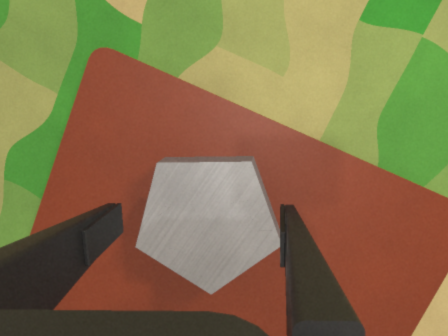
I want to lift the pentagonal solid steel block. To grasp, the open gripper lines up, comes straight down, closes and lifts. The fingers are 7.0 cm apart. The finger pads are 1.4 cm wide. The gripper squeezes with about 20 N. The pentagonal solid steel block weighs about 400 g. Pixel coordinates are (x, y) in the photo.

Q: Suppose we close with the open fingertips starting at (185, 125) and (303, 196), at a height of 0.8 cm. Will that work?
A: No
